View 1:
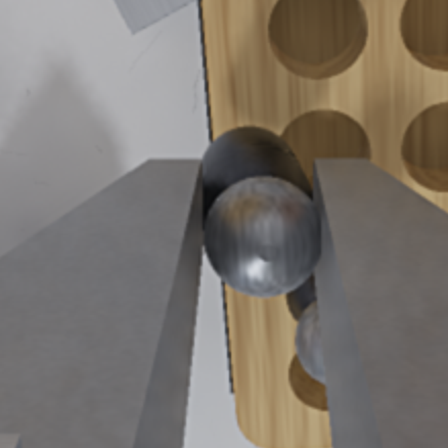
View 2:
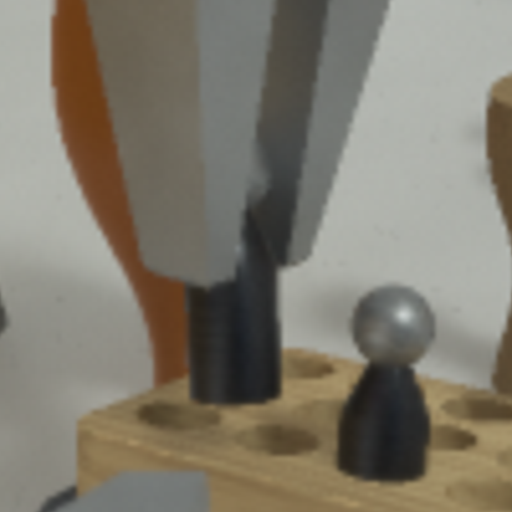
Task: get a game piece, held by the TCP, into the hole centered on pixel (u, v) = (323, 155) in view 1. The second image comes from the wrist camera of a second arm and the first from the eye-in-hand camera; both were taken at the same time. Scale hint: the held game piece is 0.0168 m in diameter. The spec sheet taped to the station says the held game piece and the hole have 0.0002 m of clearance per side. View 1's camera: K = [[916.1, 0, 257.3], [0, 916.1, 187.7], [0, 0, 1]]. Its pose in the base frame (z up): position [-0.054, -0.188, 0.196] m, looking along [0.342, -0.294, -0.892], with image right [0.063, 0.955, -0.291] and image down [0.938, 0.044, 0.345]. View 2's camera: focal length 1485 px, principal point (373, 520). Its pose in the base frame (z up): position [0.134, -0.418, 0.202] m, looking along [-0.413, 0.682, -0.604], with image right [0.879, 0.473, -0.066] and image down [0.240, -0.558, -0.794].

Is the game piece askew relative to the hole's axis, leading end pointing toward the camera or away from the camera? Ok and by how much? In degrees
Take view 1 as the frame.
8 degrees away
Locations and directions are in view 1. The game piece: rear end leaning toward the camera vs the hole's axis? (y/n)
yes
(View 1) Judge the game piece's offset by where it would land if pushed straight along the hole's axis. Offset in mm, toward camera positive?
2 mm
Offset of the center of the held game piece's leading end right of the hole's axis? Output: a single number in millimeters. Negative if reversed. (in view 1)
-13
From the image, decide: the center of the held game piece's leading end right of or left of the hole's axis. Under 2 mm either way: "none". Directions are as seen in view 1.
left
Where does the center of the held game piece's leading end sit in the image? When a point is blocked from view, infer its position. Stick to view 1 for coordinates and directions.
(248, 175)
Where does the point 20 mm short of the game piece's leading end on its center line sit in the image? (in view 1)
(255, 201)
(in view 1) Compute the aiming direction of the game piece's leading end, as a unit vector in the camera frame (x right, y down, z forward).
[-0.06, -0.21, 0.98]
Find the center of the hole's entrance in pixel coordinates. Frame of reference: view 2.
(276, 440)
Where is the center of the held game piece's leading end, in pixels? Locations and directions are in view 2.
(236, 397)
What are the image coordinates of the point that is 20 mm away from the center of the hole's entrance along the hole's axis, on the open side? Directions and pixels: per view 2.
(282, 338)
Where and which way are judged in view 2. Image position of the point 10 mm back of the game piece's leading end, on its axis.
(234, 342)
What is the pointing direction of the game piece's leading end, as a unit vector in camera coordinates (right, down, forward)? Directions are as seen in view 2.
[0.01, 0.96, 0.27]
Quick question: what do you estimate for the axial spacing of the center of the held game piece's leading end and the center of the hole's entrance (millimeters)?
11
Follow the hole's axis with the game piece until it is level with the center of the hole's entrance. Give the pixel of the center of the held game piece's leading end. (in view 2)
(233, 456)
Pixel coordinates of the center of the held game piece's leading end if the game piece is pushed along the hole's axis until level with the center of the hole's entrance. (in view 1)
(248, 154)
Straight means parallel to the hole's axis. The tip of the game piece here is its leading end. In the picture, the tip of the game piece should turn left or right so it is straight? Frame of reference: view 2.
left
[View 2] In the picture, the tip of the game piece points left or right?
right
